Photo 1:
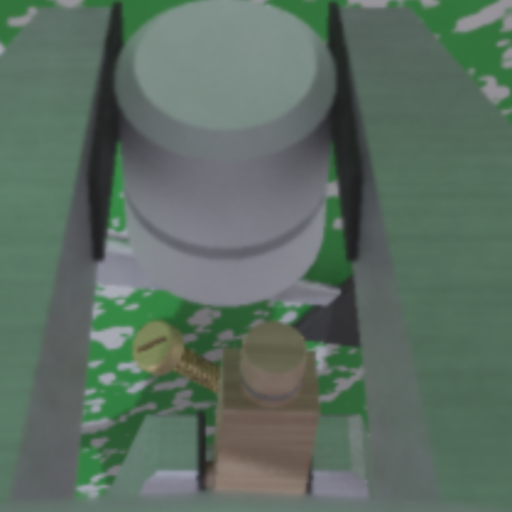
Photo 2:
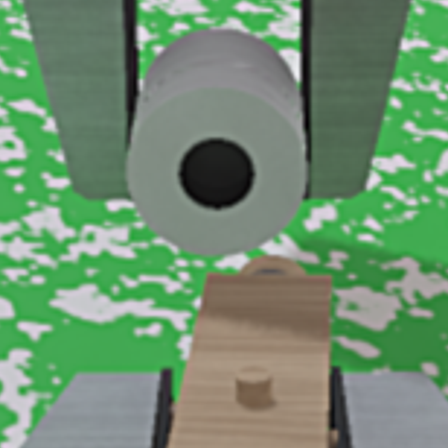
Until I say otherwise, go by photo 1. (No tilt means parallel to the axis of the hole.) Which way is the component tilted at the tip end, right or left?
Right
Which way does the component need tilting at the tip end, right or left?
Left
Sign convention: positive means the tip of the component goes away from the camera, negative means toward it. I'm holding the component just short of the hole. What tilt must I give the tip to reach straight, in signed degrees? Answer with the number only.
-4.0
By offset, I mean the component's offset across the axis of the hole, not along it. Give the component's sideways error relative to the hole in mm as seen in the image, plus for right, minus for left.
+5.7 mm
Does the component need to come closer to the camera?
Yes.
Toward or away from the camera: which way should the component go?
Toward the camera
